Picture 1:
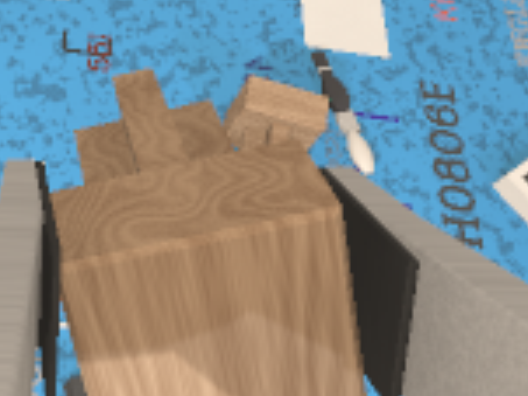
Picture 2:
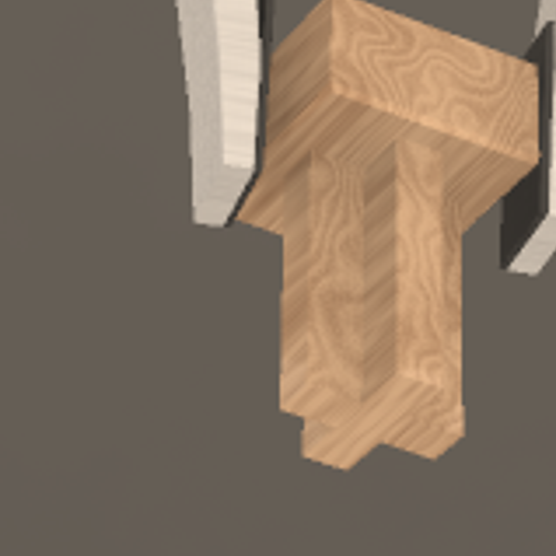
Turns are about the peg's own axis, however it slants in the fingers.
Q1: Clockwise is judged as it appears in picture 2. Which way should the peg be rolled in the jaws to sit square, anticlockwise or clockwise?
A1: anticlockwise
